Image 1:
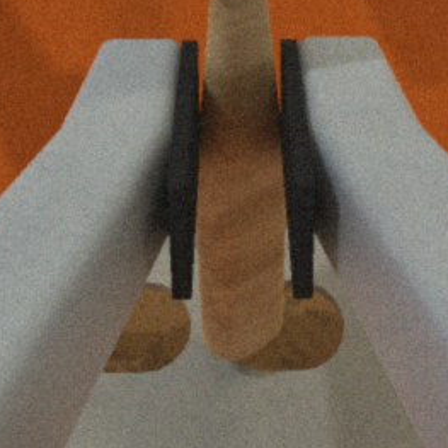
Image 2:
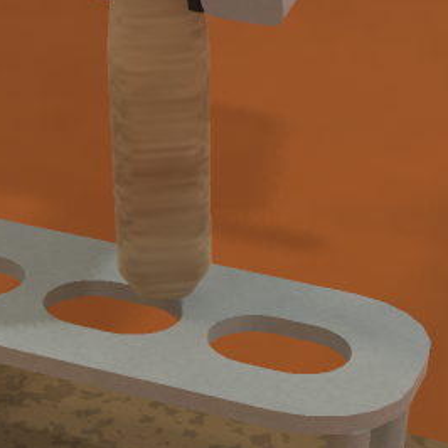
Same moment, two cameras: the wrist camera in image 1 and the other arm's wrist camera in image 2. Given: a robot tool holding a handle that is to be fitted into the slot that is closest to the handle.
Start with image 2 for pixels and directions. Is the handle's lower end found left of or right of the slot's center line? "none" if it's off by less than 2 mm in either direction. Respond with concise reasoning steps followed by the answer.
Leading end at (165, 290), slot at (112, 306)
Gap along the axis ≈ 2.2 mm
Pushed straight in, it lands at (164, 304)
Its miss has a component of 51.6 px right
Scale that way ≈ 7.63 px/mm
Offset = 51.6 / 7.63 = 6.8 mm
Answer: Right

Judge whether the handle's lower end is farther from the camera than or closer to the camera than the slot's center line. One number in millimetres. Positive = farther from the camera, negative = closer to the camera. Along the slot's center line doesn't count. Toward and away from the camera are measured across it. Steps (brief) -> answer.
Image 2: leading end at (165, 290), slot at (112, 306)
Image 1: leading end at (242, 342), slot at (281, 324)
Let g be the gap along the axis, d the offset away from image 2's camera, and s the offset to the right in image 2
s ≈ 6.8 mm
In image 2 it looks 2.4 mm out along the axis: 0.9 g + 0.44 d - 0.01 s = 2.4
In image 1 it looks -2.9 mm out along the axis: 0.38 g - 0.83 d - 0.41 s = -2.9
Solving: g = 2.2 mm, d = 1.1 mm
Answer: 1.1

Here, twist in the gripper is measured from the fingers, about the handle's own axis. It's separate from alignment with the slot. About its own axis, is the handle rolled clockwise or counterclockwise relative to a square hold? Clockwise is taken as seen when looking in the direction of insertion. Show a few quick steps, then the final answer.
Across its leading end, its midline runs from (137, 292) to (192, 287)
Square in the fingers, that would run from (139, 284) to (191, 295)
So it's rolled about 30° counterclockwise
Answer: Counterclockwise

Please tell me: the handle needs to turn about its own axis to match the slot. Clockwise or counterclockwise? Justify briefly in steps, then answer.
Across its leading end, its midline runs from (137, 292) to (192, 287)
Matched to the slot, that would run from (139, 284) to (191, 295)
So it's rolled about 30° counterclockwise
Answer: Clockwise

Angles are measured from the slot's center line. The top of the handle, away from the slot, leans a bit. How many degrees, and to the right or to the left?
4° to the left

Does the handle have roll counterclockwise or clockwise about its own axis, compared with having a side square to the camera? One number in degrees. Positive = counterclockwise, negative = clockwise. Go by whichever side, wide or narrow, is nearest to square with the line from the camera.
6

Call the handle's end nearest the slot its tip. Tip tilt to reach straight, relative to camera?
9° toward the camera.

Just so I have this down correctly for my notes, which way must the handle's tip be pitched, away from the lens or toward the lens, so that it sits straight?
Toward

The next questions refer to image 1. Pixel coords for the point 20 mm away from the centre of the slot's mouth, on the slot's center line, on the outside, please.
(284, 264)

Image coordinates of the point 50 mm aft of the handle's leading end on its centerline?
(239, 101)

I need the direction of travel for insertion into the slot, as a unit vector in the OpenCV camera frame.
[0.02, 0.65, 0.76]

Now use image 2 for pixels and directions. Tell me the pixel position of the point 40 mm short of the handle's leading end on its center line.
(157, 8)

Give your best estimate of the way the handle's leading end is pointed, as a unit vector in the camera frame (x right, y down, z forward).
[-0.01, 0.85, 0.53]

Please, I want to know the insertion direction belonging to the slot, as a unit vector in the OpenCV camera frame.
[-0.07, 0.92, 0.39]

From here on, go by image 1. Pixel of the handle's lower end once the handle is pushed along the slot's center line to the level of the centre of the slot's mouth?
(243, 348)

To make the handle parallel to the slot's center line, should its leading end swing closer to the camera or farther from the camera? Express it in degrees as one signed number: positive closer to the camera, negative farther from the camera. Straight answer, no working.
-10

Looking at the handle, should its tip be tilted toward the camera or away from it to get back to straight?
away
